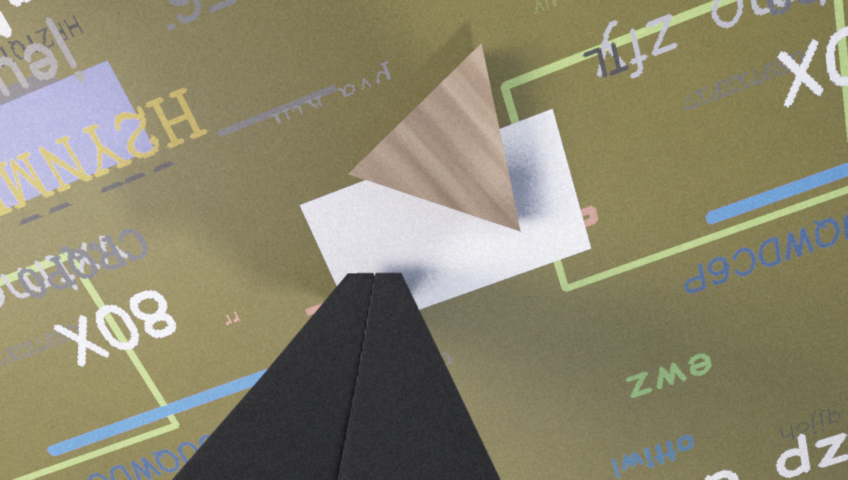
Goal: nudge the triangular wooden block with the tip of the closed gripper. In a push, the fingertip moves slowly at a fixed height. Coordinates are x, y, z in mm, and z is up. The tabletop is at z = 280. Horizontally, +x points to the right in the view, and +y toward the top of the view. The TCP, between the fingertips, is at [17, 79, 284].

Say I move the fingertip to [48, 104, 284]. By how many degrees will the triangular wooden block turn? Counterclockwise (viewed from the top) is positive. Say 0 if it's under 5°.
31

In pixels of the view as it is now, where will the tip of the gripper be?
[494, 202]

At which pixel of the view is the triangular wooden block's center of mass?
[448, 152]

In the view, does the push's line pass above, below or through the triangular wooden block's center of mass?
Below it

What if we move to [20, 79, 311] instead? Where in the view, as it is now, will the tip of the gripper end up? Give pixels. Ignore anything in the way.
[380, 341]

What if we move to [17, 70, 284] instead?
[377, 324]
